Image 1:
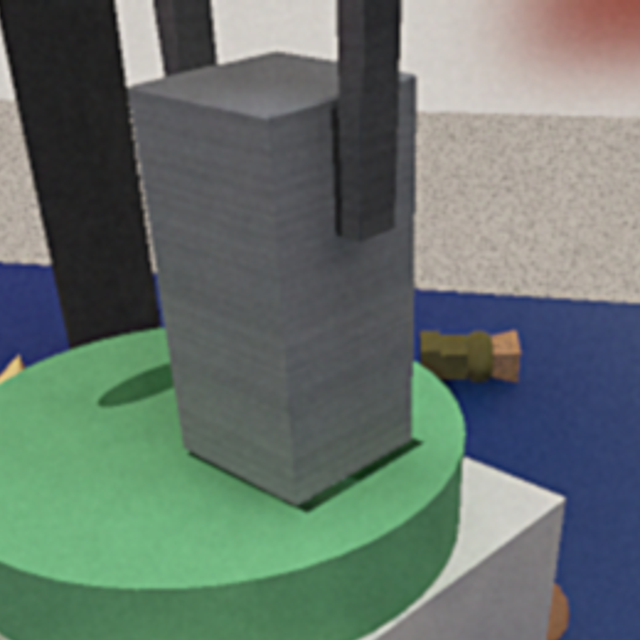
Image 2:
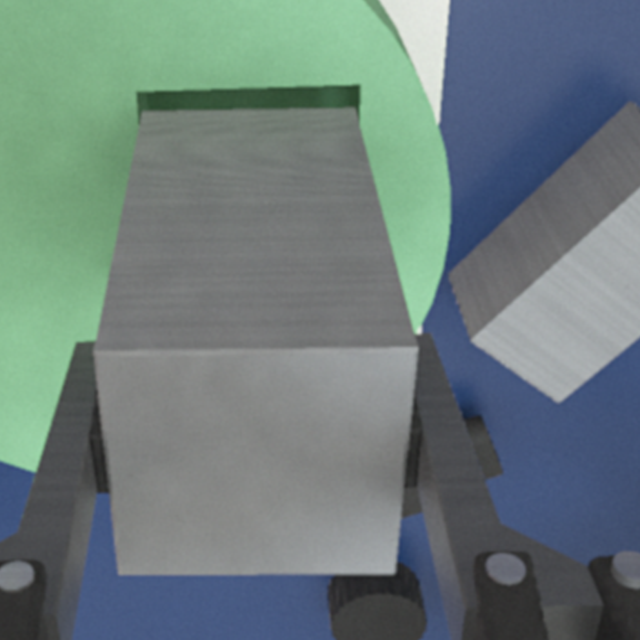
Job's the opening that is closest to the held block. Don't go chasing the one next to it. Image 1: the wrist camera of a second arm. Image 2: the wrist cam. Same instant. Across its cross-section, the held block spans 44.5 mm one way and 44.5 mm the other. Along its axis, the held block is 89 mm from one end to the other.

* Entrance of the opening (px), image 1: [305, 448]
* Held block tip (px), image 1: [297, 445]
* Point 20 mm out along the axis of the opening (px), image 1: [301, 380]
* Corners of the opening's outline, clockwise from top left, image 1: [186, 453], [304, 393], [425, 442], [307, 513]
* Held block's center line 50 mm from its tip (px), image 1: [284, 261]
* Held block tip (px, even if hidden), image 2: [249, 203]
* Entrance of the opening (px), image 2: [250, 189]
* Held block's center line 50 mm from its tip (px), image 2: [252, 328]
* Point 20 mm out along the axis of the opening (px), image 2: [251, 232]
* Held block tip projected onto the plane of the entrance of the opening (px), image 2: [249, 199]
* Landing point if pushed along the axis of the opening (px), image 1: [298, 451]

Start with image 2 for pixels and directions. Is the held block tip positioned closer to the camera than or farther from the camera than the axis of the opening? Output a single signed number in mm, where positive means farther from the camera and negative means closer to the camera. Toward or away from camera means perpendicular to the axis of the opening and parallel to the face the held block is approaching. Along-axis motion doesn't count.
2.6

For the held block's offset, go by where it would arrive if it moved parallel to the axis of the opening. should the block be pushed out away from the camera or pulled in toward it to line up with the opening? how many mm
pulled in toward the camera, 2.6 mm

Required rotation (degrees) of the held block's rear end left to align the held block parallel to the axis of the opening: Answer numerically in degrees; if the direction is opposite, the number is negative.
0

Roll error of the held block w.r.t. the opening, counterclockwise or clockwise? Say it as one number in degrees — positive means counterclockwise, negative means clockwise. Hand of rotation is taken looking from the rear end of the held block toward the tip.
-1

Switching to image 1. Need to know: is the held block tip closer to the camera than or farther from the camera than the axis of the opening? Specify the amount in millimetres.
Closer, 1.5 mm
